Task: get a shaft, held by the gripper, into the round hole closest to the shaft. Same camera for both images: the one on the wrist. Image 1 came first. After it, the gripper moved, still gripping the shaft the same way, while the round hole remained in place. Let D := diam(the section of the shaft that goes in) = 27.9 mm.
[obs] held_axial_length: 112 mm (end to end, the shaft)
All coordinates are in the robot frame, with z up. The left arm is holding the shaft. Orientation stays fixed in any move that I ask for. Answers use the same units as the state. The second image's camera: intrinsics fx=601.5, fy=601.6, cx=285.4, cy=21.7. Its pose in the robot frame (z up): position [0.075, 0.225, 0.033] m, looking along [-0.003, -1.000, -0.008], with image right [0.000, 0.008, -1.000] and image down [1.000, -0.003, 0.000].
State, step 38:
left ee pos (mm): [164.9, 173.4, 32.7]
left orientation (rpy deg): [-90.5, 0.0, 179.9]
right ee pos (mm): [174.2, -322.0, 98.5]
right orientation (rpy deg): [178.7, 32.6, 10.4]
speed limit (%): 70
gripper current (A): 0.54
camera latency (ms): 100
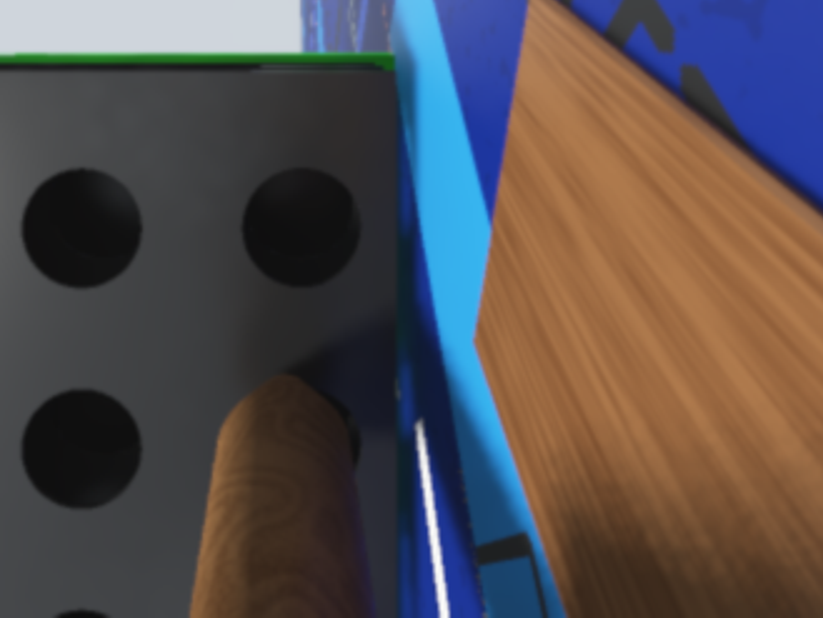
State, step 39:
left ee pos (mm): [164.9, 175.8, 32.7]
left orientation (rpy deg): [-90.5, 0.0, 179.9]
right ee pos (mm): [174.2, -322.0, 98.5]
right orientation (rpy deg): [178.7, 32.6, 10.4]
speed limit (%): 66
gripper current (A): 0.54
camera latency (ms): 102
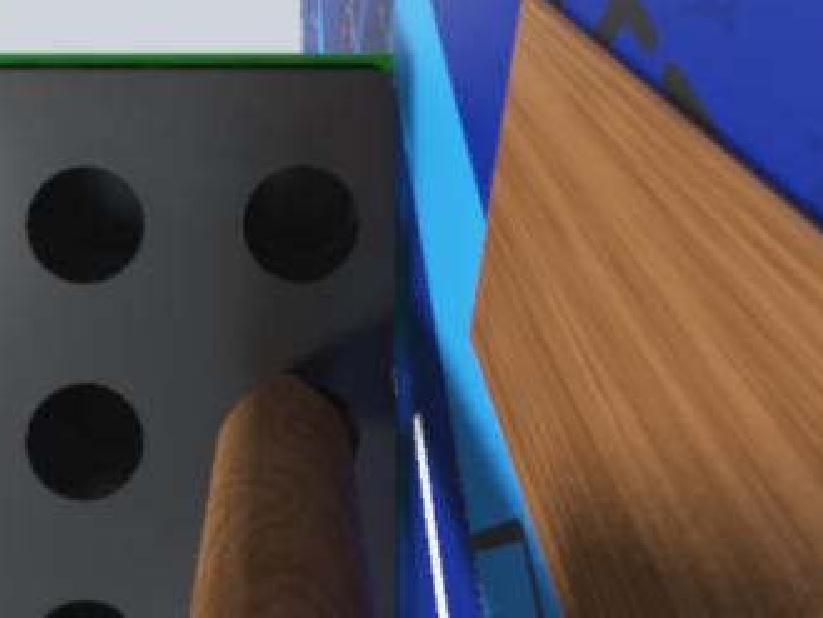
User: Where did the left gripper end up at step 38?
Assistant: [164.9, 173.4, 32.7]
